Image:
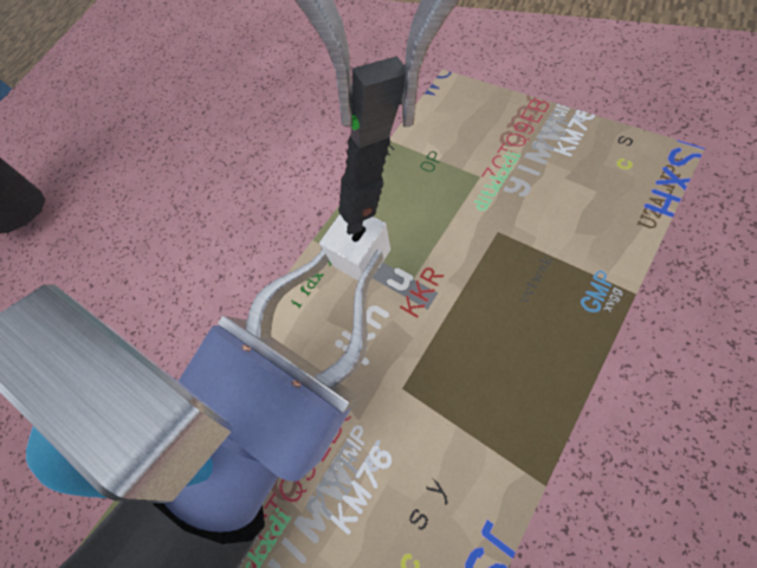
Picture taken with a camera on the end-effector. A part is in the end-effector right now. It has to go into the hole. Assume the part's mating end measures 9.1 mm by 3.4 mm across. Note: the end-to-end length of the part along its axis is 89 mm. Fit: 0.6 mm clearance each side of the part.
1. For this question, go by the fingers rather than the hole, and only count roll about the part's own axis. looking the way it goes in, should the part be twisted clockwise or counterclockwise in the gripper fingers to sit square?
clockwise

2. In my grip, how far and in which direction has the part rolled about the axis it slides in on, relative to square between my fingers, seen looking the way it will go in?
31° counterclockwise

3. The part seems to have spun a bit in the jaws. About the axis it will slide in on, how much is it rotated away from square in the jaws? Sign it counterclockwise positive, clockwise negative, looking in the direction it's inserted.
31°

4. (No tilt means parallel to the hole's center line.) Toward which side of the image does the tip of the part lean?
Left

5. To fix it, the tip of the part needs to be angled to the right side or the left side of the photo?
It needs to be angled to the right side.

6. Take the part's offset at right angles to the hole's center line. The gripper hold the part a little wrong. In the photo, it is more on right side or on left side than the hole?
Left side

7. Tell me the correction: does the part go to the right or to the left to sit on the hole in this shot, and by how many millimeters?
To the right, 2 millimeters

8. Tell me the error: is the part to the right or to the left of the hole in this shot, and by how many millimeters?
To the left, 2 millimeters

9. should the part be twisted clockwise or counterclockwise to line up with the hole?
counterclockwise
